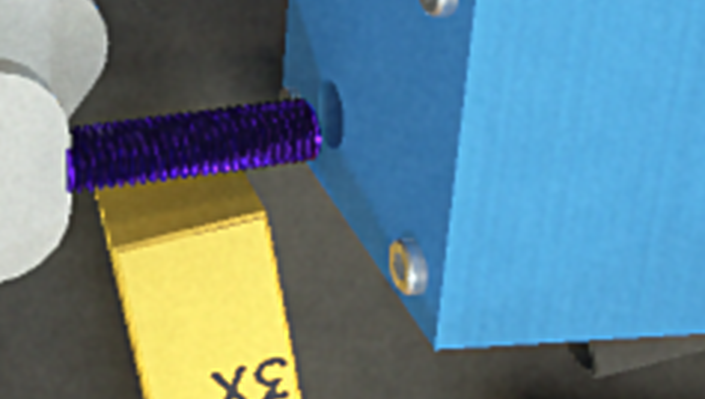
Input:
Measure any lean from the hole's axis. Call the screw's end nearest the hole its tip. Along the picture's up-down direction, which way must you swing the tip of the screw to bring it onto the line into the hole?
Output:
Downward
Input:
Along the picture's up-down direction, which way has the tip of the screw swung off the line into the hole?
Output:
Upward
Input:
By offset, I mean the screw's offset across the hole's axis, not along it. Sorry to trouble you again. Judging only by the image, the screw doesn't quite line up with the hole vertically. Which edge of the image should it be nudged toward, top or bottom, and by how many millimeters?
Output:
Top, 2 mm
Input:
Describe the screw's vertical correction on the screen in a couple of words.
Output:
Move it up
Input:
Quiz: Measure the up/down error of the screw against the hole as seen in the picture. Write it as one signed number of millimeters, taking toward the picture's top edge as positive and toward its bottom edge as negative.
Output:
-2 mm
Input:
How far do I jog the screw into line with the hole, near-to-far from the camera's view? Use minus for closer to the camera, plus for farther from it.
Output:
-3 mm
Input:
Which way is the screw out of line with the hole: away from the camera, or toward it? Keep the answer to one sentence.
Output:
It is out of line away from the camera.
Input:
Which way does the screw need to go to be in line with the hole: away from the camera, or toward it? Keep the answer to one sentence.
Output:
It needs to go toward the camera.
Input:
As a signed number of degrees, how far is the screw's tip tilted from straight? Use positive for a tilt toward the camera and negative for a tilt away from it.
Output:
-5.9°
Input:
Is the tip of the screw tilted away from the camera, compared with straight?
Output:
Yes
